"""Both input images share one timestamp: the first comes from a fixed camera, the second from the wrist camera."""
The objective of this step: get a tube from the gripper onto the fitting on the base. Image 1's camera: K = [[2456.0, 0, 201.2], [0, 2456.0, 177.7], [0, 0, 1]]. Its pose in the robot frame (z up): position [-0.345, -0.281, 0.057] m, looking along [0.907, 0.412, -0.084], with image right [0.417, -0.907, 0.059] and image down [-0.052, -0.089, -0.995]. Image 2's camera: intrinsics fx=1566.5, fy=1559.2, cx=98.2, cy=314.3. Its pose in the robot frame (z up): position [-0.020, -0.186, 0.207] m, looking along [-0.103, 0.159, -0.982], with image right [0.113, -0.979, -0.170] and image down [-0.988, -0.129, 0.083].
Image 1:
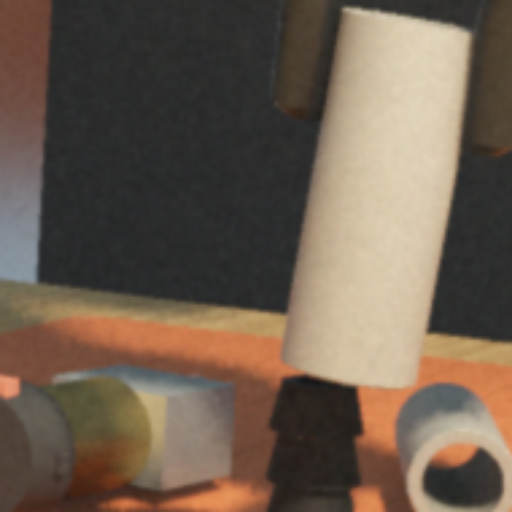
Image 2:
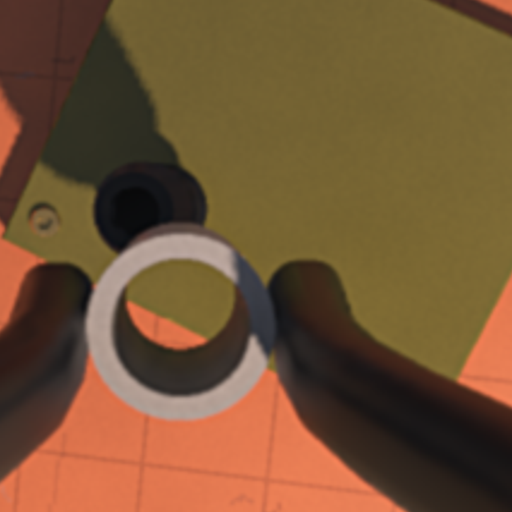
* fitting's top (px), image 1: [319, 381]
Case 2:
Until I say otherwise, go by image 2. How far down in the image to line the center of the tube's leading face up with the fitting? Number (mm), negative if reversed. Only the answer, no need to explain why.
-10.7
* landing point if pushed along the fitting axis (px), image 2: [183, 292]
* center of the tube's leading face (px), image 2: [180, 294]
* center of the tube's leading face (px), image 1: [347, 371]
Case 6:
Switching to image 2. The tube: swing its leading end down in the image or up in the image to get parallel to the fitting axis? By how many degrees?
0°
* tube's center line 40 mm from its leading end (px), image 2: [180, 321]
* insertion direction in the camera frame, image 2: [0.17, -0.08, 0.98]
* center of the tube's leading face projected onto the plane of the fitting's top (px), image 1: [345, 397]
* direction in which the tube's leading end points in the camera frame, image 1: [-0.17, 0.98, 0.12]
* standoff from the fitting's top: 3.6 mm
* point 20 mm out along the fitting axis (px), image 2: [109, 215]
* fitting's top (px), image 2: [134, 212]
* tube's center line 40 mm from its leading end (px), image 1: [401, 80]
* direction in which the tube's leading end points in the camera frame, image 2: [0.05, -0.08, 1.00]
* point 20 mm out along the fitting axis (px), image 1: [328, 239]
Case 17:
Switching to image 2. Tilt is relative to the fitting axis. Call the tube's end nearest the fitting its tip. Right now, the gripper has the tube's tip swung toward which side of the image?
Left
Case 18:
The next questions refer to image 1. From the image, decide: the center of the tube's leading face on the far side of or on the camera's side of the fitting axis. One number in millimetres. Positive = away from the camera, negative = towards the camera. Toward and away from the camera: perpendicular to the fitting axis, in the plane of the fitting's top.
-12.0
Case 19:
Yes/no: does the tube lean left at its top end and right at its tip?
no
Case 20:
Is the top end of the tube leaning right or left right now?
Right
